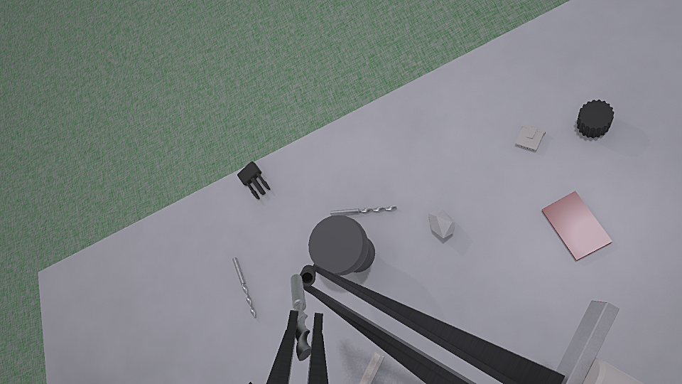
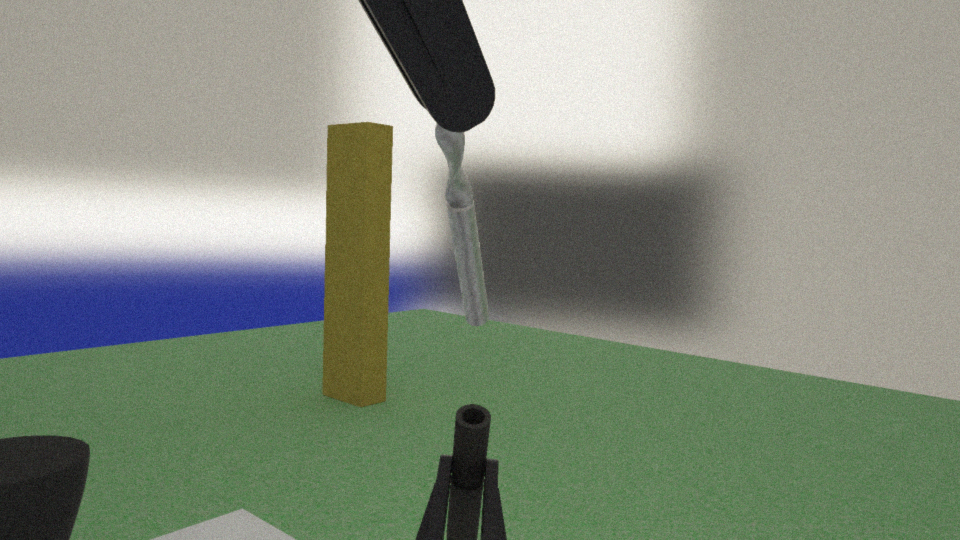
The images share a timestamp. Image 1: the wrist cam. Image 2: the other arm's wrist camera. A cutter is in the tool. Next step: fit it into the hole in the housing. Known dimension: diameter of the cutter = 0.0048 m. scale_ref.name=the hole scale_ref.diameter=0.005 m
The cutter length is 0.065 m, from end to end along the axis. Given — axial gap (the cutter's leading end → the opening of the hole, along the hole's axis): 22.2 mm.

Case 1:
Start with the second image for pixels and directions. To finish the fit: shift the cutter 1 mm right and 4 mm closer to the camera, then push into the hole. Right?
Not yet. Swing the cutter's rear end 10° right and 11° farther from the camera, pivoting on its leading end. Then make that move, and slide it straight in.
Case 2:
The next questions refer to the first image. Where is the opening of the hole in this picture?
[307, 277]
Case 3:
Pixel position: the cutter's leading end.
[296, 279]
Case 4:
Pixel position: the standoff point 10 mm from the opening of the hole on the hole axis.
[306, 279]
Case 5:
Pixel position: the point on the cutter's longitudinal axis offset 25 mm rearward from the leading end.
[298, 302]
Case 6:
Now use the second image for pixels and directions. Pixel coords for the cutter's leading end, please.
[477, 319]
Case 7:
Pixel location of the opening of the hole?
[473, 416]
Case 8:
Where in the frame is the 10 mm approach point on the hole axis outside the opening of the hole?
[476, 379]
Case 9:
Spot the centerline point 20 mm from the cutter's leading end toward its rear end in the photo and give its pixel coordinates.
[466, 242]
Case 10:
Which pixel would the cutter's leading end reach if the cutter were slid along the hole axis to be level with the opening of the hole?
[470, 402]
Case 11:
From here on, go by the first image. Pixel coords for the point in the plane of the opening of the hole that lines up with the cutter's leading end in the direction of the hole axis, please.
[298, 275]
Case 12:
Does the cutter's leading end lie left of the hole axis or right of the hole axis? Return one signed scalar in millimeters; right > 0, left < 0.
-4
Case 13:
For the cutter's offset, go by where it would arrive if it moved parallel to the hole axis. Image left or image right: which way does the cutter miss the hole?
Image left
